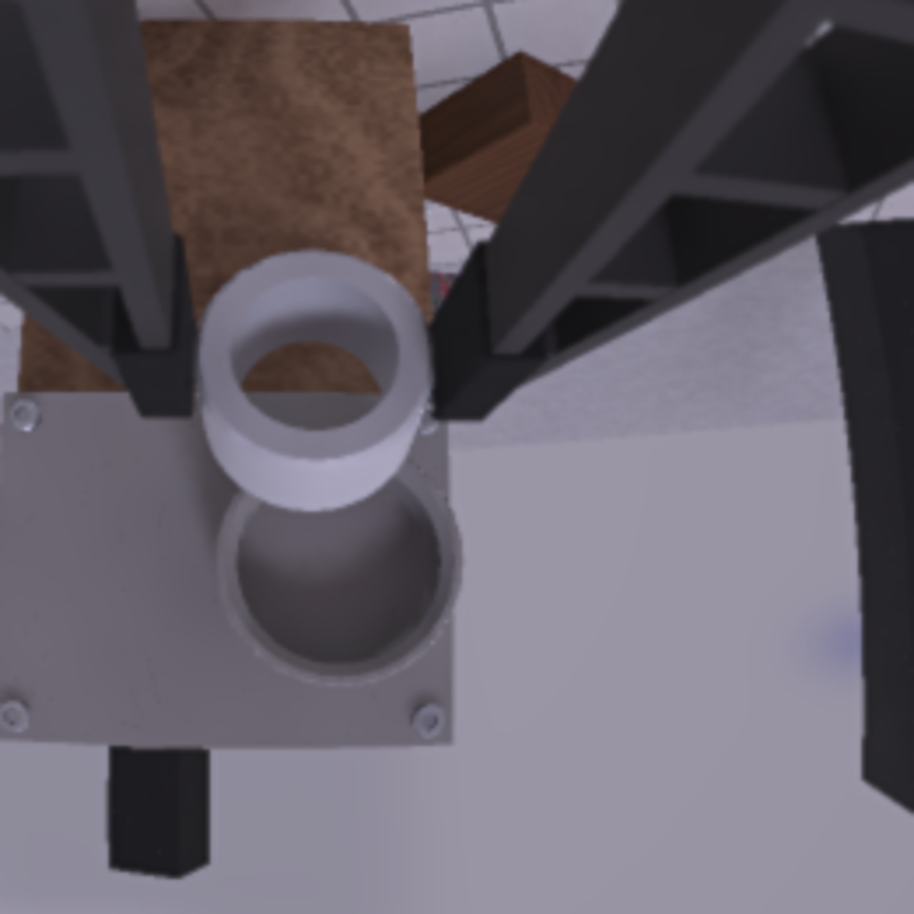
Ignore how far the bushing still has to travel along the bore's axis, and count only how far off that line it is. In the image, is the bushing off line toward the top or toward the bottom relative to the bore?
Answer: Toward the top

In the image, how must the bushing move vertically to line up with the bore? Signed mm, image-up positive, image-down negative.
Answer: -23.8 mm

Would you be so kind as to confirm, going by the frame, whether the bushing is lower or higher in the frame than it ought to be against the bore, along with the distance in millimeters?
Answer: Higher, 23.8 mm

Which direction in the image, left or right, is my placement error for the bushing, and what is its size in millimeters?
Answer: Left, 5.4 mm

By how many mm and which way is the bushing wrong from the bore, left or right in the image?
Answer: 5.4 mm left

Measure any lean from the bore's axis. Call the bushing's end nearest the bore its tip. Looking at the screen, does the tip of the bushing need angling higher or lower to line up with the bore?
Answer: Higher

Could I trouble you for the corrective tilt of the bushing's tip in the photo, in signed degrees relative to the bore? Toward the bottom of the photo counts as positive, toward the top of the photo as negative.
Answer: -8°
